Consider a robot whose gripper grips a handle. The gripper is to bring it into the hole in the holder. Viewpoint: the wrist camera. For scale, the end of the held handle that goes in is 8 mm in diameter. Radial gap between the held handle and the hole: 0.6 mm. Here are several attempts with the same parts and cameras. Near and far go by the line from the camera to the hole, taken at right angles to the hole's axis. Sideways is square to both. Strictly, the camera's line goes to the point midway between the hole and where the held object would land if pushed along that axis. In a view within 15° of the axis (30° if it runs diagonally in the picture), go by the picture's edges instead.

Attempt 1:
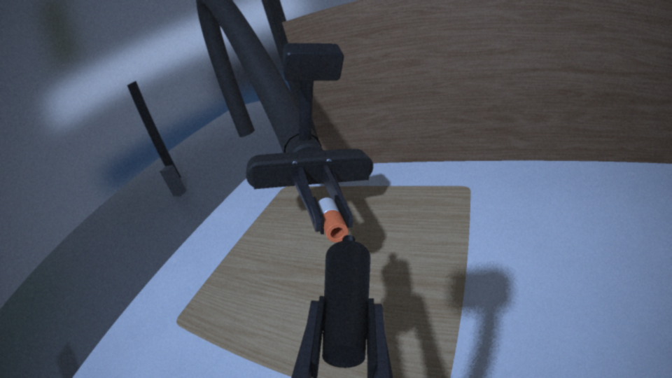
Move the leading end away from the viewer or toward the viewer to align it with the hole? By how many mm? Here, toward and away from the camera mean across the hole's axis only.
11.8 mm away

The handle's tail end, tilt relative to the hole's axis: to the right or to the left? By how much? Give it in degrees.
15° left
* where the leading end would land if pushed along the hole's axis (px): [338, 217]

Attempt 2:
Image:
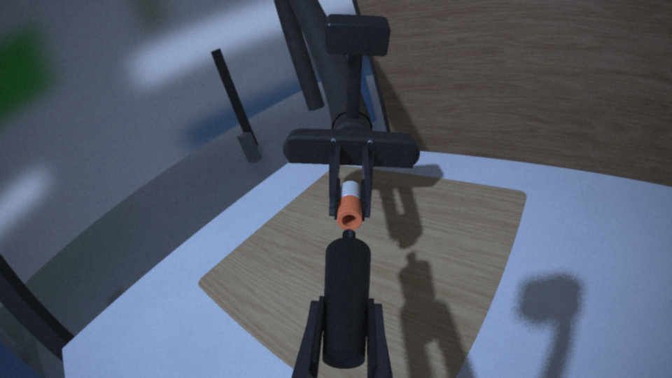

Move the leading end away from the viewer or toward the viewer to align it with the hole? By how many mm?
0.5 mm away

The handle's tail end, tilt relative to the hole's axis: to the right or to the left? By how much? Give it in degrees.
0°
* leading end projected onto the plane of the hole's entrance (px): [349, 220]

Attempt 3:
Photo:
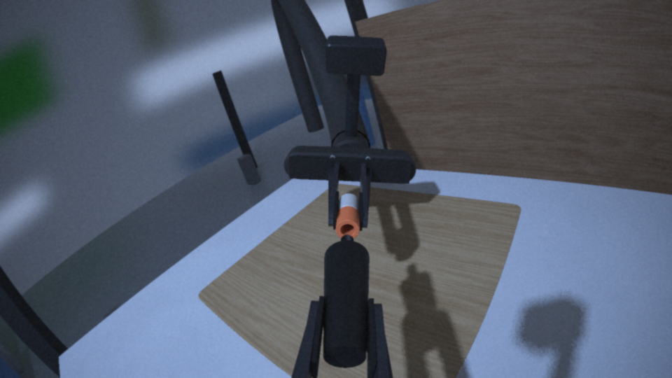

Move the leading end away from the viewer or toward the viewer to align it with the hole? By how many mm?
4.5 mm away

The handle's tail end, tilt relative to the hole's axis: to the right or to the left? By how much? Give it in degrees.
1° right
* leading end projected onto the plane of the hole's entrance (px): [347, 224]

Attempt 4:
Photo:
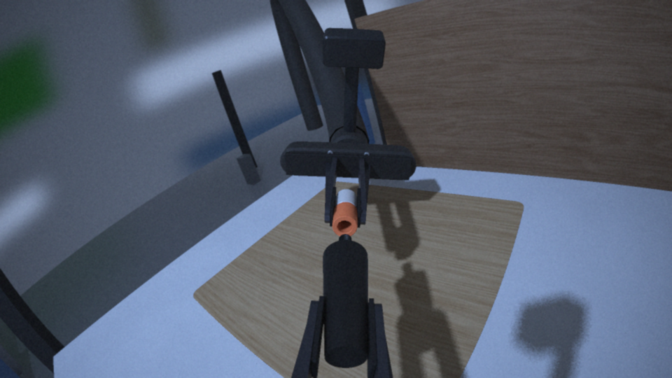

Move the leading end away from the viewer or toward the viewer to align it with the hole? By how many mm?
1.5 mm toward

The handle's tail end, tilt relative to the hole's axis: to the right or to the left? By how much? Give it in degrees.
2° right
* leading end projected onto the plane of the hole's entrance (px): [345, 229]

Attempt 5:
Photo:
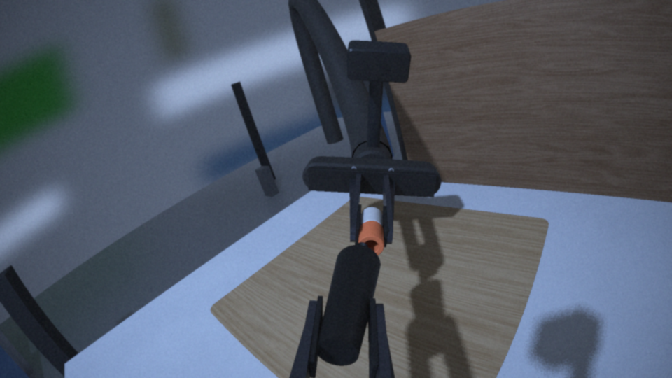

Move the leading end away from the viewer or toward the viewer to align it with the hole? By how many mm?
0.3 mm toward

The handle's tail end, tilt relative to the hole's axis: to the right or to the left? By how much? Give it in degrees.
4° left
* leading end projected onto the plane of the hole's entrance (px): [361, 247]

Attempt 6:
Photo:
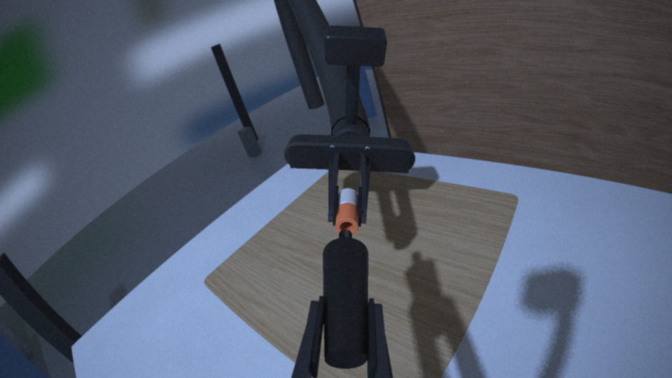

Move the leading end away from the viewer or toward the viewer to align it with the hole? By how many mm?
13.4 mm away

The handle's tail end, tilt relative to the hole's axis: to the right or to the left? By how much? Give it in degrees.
2° right
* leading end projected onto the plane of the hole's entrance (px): [346, 211]

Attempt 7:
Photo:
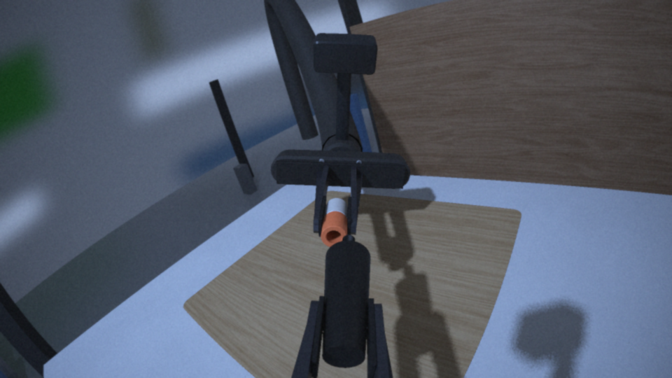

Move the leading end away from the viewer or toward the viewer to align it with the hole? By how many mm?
0.5 mm toward

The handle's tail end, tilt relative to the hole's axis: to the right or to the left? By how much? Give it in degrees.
0°
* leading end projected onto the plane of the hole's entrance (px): [348, 238]

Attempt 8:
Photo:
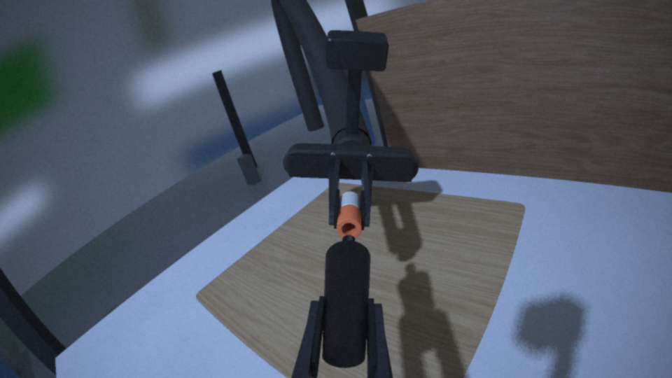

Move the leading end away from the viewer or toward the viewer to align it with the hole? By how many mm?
0.0 mm

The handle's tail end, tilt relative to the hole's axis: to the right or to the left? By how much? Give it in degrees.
0°
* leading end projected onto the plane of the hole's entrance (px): [349, 229]
